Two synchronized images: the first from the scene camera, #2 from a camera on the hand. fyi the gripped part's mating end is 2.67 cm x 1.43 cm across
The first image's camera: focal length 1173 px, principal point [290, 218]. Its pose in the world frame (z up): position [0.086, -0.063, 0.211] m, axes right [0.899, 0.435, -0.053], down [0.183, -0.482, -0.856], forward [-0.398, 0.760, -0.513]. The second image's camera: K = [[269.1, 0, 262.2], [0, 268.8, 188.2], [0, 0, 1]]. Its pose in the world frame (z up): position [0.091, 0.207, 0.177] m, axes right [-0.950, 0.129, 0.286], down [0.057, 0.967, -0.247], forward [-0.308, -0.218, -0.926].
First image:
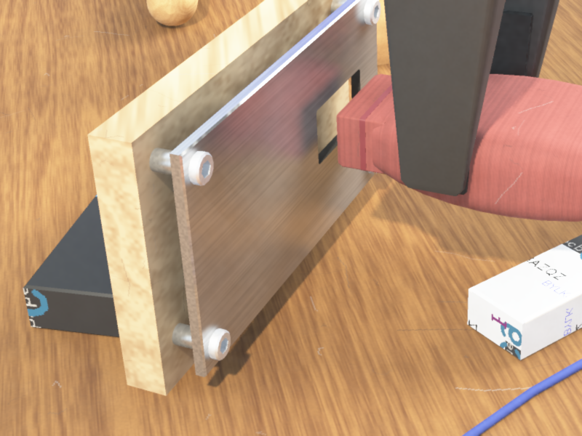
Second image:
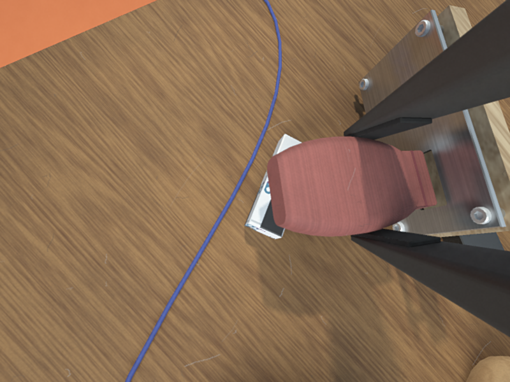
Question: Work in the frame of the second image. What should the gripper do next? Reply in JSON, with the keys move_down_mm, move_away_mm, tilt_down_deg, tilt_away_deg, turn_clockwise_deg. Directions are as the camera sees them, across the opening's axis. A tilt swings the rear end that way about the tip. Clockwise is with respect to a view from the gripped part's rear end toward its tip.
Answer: {"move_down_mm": 0.0, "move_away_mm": 0.0, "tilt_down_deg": 0, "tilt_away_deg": 0, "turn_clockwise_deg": 0}
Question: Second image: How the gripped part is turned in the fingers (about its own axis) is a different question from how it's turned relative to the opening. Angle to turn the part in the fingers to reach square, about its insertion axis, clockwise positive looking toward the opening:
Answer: +13°
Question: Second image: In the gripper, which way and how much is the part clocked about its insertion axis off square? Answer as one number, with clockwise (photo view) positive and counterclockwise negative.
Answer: -13°
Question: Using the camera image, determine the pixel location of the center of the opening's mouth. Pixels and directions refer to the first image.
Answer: [339, 115]
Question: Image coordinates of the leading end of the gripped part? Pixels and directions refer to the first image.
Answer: [357, 118]
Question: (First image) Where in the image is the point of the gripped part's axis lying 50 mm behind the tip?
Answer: [550, 149]
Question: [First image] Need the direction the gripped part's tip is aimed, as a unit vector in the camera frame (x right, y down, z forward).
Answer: [-0.90, -0.18, 0.40]
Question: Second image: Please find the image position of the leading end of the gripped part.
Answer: [418, 181]
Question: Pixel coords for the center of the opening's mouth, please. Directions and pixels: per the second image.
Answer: [425, 180]
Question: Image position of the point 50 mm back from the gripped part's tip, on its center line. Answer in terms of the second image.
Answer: [329, 187]
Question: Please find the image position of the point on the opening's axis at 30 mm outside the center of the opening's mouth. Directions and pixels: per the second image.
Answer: [376, 183]
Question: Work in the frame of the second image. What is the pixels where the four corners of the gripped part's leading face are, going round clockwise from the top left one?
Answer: [401, 161], [422, 151], [437, 203], [413, 208]
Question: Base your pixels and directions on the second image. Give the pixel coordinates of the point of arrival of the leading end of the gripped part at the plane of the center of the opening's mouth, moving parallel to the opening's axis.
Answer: [425, 180]
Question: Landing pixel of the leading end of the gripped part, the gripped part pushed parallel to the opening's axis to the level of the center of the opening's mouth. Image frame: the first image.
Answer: [339, 115]
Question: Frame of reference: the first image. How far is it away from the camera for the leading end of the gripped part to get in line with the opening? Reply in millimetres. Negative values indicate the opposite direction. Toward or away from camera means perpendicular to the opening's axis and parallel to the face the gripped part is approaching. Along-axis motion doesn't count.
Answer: 0
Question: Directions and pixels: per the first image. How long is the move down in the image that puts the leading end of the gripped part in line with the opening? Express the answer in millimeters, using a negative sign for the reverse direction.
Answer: 0
